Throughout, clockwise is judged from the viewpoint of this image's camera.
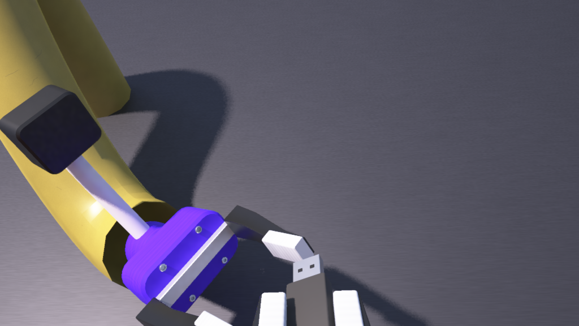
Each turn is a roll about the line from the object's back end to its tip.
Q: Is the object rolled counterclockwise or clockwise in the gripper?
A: counterclockwise
